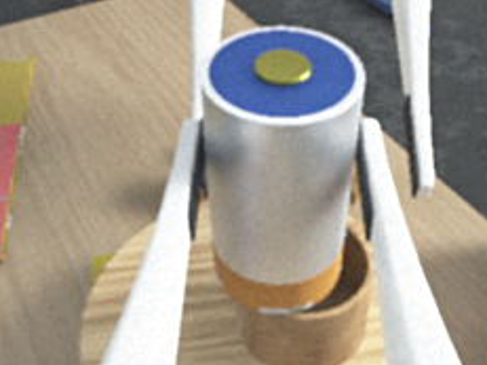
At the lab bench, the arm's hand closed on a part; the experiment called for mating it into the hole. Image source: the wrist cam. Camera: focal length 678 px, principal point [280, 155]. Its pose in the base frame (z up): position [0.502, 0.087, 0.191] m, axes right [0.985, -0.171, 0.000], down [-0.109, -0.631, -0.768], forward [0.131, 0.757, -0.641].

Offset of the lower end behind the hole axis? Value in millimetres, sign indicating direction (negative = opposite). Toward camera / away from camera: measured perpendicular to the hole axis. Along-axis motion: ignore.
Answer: -2

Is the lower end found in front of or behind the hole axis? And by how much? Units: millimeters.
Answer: In front, 2 mm

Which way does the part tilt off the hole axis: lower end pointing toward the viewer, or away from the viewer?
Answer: Away

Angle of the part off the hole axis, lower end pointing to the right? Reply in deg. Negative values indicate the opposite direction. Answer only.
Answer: -1

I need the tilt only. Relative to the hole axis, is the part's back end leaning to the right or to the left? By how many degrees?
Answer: Right, 1 deg

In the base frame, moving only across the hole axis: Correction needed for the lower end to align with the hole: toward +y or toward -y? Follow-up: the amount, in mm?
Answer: +y, 1 mm

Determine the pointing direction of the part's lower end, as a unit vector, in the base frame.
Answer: [-0.01, 0.06, -1.00]

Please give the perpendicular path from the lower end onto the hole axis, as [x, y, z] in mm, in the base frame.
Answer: [7.3, 0.7, 0.0]

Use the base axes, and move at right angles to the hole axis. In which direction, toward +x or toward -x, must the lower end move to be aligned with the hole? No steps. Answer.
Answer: +x

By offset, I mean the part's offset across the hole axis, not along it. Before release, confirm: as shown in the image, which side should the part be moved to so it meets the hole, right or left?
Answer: Right

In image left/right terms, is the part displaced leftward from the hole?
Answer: Yes

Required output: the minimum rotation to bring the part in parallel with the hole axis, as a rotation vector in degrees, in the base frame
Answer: [-3, -1, 0]
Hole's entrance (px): [303, 260]
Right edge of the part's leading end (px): [339, 262]
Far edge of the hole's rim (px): [303, 214]
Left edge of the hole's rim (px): [238, 259]
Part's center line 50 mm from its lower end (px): [280, 112]
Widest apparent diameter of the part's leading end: 126 px
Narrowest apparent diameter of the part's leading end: 100 px
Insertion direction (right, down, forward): [0.00, 0.77, 0.64]
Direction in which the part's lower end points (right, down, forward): [-0.02, 0.73, 0.68]
